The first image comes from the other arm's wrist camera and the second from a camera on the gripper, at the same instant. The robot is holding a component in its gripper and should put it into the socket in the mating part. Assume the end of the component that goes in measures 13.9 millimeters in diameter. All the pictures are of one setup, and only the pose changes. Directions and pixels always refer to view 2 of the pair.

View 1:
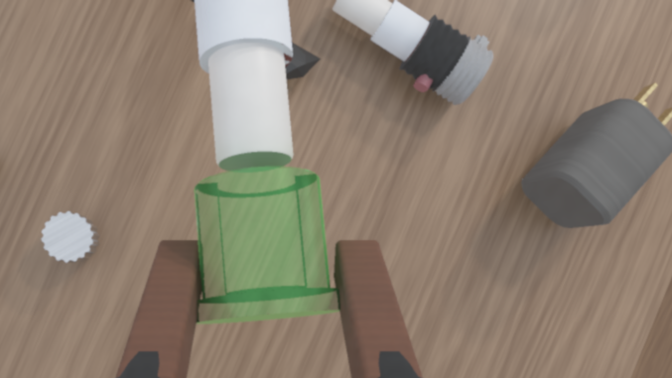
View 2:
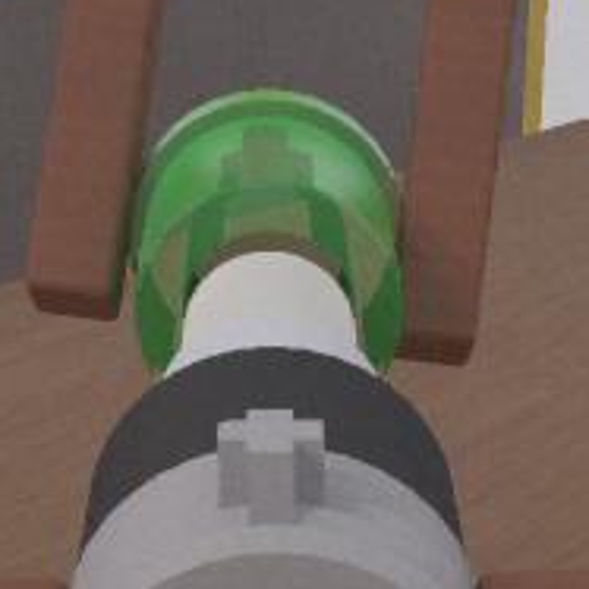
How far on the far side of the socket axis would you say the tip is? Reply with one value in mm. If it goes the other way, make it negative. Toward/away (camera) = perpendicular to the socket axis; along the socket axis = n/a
0.0
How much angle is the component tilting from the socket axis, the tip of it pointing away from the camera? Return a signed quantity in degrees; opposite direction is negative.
0

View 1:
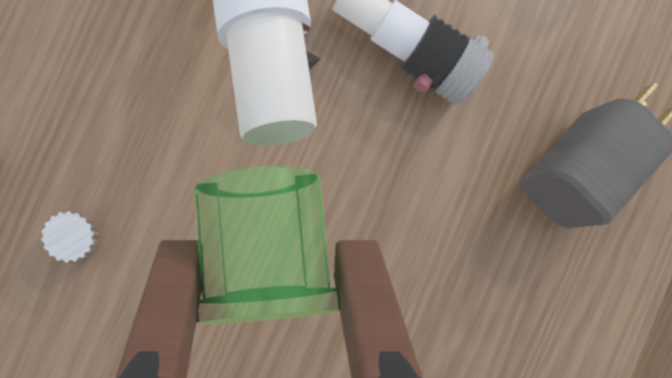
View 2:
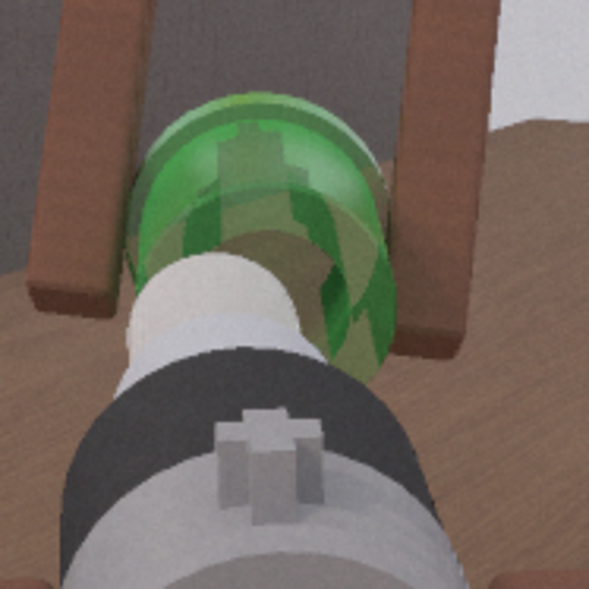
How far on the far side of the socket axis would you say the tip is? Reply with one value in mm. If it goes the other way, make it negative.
-1.5

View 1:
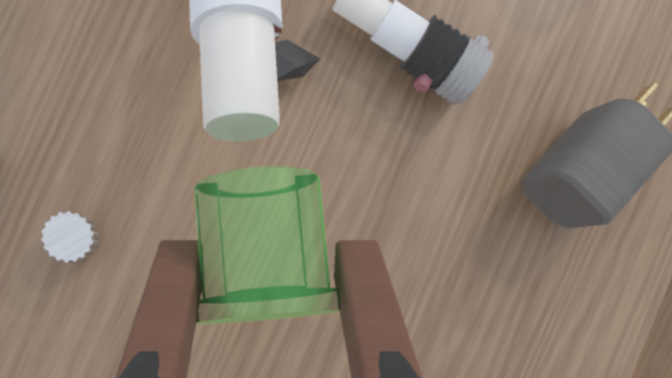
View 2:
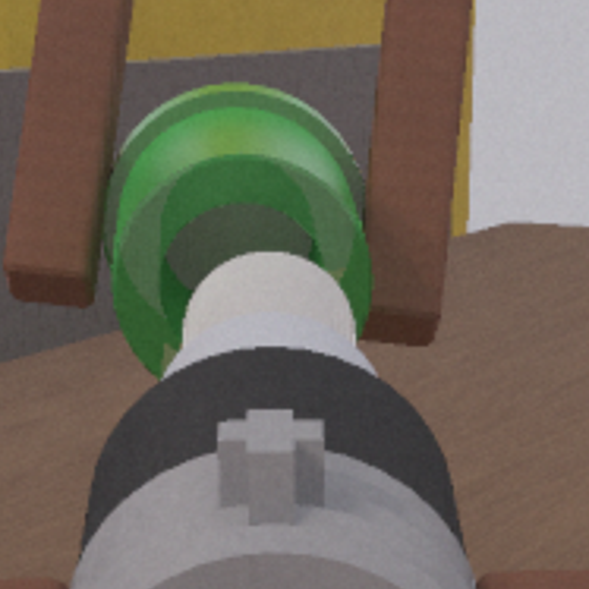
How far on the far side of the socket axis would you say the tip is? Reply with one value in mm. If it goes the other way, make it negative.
1.0
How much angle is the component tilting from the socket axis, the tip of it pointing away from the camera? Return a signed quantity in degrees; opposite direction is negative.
-3

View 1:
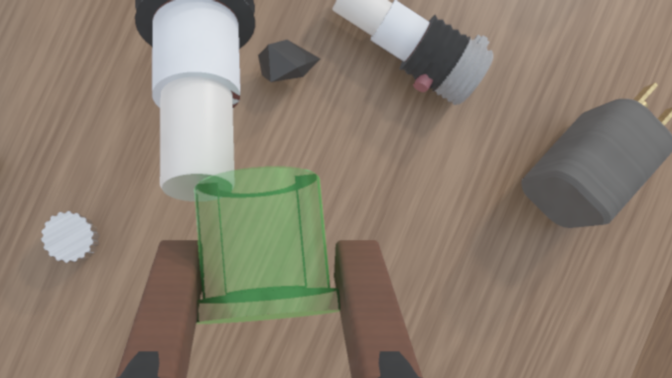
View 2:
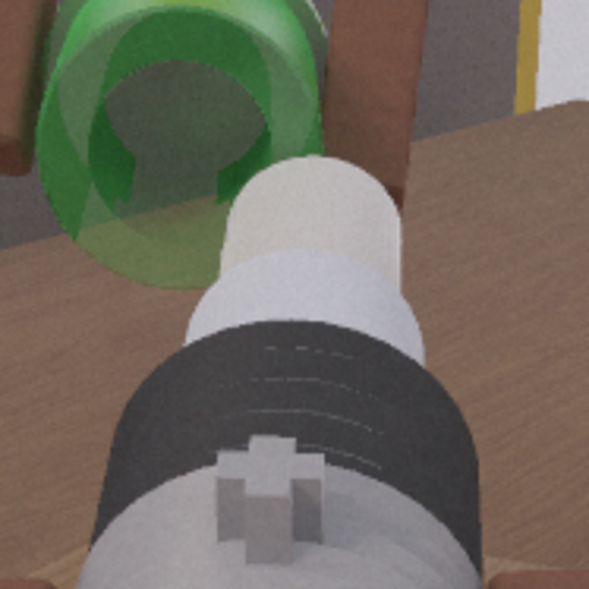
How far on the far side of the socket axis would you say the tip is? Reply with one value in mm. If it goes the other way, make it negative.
5.9
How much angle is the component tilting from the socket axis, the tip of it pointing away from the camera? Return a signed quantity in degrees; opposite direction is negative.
-9

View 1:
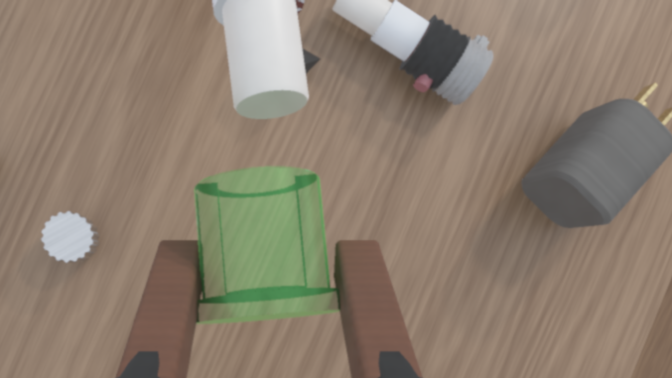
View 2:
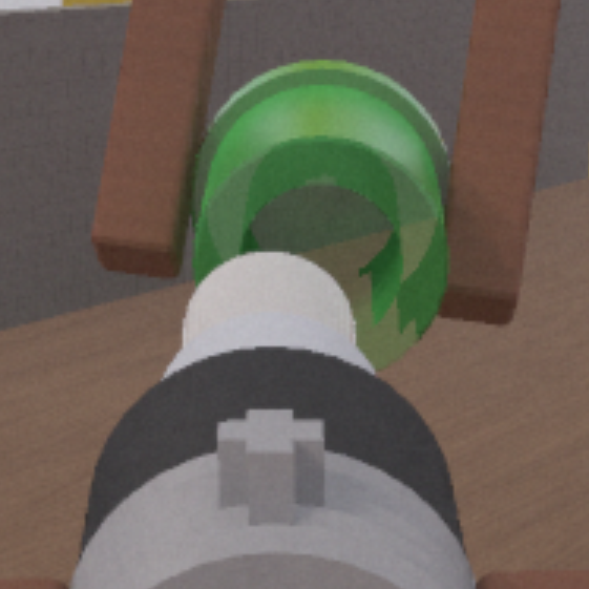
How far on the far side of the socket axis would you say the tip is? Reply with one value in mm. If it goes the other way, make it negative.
1.2
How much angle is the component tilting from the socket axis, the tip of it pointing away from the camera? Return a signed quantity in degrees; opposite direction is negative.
-1

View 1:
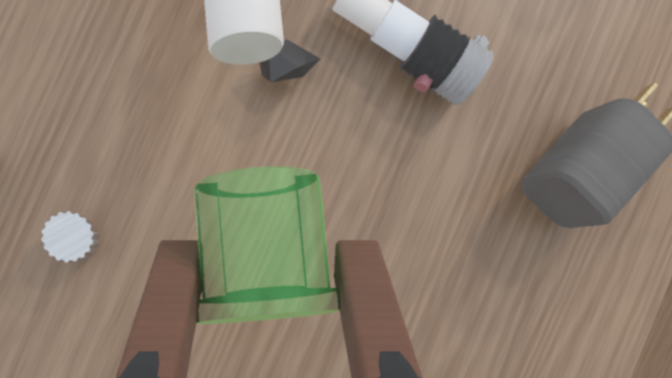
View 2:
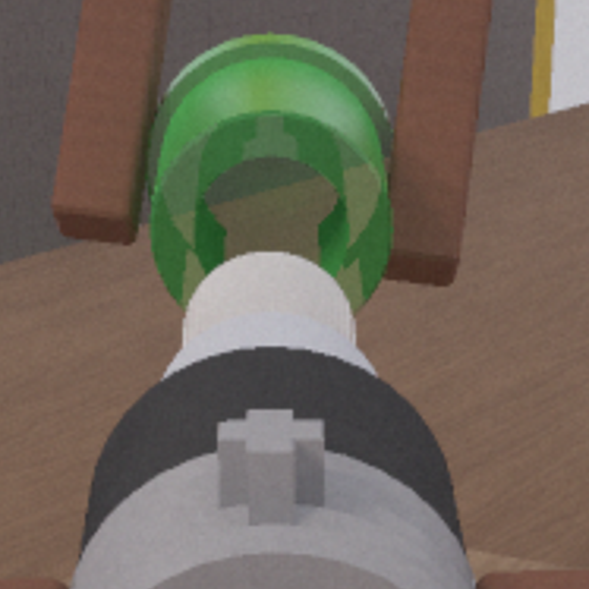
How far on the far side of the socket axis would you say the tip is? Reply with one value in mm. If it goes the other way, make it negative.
0.1
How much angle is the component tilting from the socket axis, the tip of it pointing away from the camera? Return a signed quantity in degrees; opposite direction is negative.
0
